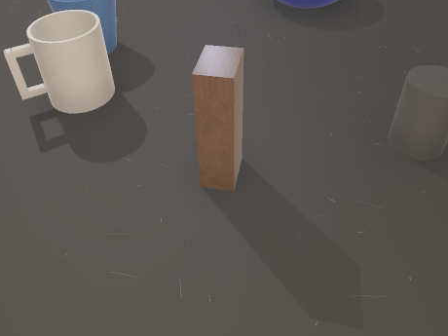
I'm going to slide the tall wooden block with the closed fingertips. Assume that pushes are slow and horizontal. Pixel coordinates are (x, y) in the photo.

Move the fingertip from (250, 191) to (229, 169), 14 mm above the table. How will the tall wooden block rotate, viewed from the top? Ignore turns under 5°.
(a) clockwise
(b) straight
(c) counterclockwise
a
